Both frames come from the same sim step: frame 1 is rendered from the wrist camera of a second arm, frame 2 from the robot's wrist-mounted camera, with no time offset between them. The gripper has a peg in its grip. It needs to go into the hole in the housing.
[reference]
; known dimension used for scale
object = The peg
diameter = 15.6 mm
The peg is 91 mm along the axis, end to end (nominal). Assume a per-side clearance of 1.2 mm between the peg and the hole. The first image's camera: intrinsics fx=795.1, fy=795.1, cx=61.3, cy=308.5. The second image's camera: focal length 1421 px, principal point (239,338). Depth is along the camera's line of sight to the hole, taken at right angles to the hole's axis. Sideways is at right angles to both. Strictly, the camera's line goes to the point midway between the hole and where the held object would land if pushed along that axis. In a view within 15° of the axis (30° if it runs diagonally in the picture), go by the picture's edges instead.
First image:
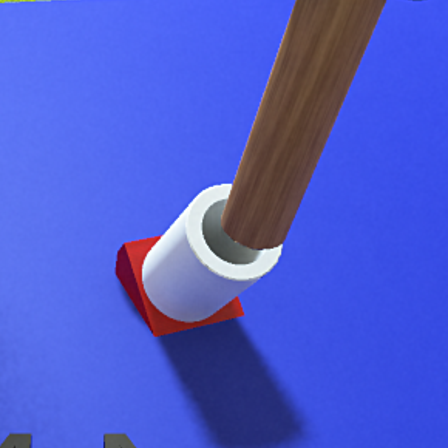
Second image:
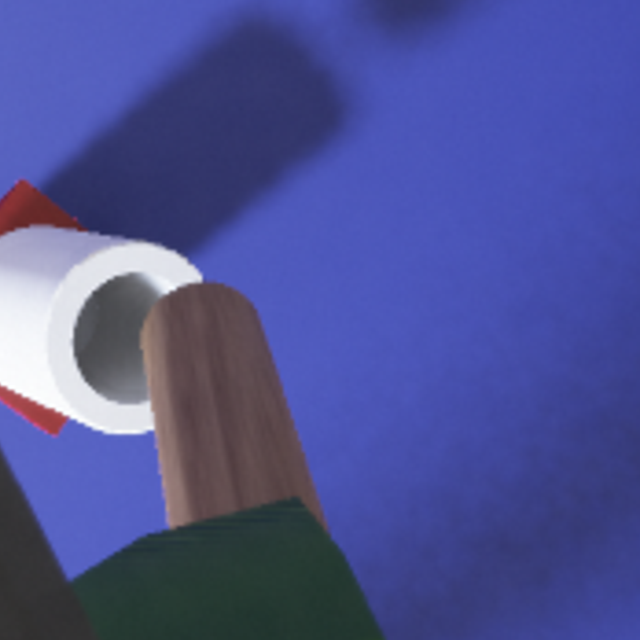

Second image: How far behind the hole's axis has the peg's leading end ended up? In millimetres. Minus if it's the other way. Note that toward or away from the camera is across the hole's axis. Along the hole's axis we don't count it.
4
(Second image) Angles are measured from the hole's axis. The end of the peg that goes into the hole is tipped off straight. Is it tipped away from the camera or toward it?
away
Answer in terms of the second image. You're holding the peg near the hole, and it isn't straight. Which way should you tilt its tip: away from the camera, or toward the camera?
toward
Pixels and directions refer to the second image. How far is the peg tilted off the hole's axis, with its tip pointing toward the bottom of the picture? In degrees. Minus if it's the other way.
-24
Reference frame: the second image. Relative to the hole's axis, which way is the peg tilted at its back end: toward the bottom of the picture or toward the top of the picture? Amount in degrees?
down, 24 degrees
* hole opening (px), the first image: (235,231)
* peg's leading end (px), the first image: (251,231)
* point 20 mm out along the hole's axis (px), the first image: (272,197)
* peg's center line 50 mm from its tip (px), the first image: (329,29)
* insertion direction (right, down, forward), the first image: [-0.21, 0.30, 0.93]
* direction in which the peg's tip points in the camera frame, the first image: [-0.13, 0.70, 0.70]
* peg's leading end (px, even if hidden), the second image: (201,332)
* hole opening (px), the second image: (134,338)
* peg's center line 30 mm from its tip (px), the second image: (229,452)
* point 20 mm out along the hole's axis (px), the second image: (203,359)
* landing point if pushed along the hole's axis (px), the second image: (164,322)
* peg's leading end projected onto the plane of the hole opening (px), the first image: (232,248)
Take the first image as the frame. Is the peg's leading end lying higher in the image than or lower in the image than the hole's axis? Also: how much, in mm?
lower, 3 mm
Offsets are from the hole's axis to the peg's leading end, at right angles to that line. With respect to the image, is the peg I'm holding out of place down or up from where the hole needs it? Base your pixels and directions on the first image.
down
